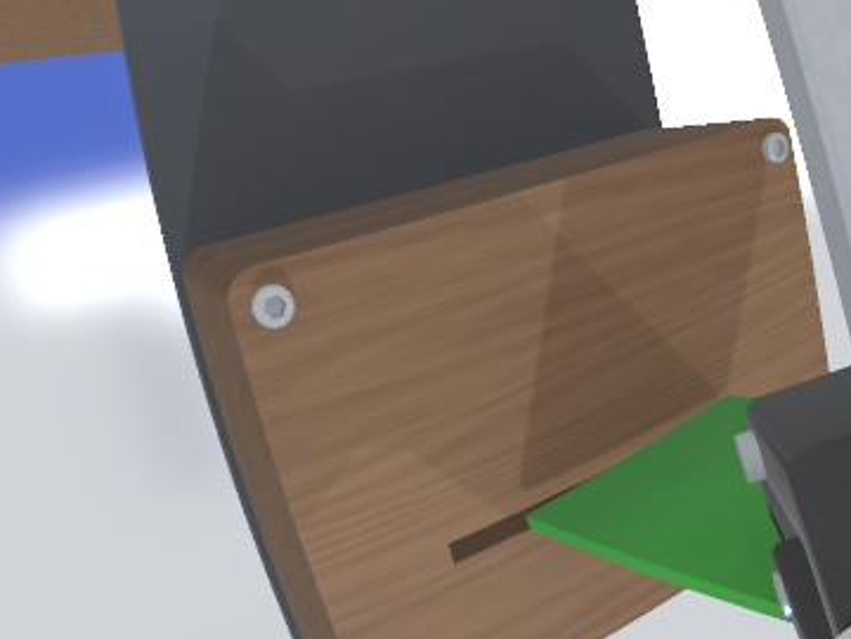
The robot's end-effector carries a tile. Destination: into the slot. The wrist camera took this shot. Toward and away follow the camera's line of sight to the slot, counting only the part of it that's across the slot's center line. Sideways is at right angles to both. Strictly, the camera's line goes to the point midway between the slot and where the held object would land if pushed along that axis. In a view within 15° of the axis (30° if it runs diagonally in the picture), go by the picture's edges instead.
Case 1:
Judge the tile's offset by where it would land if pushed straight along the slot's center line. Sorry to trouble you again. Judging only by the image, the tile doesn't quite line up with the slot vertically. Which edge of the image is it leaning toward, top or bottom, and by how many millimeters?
Top, 9.2 mm
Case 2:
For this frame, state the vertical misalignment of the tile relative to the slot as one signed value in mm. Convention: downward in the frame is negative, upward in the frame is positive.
+9.2 mm
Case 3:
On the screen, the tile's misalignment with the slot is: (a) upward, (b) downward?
(a) upward
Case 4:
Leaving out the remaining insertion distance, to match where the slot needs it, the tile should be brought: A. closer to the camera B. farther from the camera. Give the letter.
A
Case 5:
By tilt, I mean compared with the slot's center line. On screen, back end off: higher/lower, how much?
Higher, 5°
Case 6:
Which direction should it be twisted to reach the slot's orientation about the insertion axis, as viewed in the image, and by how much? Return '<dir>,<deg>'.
clockwise,3
